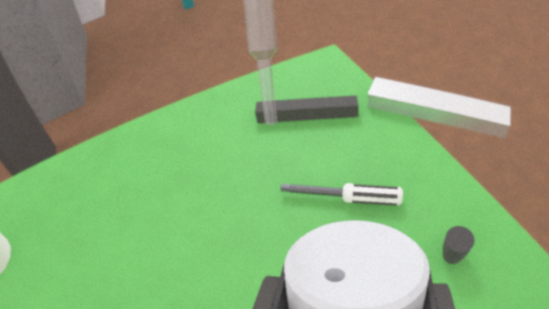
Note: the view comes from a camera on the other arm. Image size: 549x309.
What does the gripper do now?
Swing the gripped syringe's tail end 5° right and 5° toward the camera, pivoting on its leading end. Move the gripped syringe 16.3 mm right and 43.8 mm toward the camera. Then guide it straight in.
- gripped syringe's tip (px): [271, 122]
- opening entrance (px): [334, 274]
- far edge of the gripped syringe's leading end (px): [271, 121]
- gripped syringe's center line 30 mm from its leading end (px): [261, 29]
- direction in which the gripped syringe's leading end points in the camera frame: [0.06, 0.94, 0.33]
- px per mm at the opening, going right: 3.9
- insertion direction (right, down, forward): [-0.03, 0.92, 0.39]
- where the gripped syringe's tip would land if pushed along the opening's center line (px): [275, 191]
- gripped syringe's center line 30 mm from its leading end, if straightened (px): [268, 29]
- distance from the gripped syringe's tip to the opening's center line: 46.7 mm
